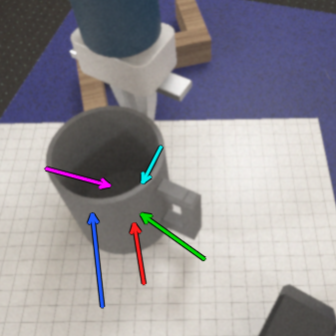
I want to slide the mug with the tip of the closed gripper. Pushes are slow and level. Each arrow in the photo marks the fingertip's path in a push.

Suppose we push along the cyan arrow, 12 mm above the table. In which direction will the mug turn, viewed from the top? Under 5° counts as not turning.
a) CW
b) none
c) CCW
b
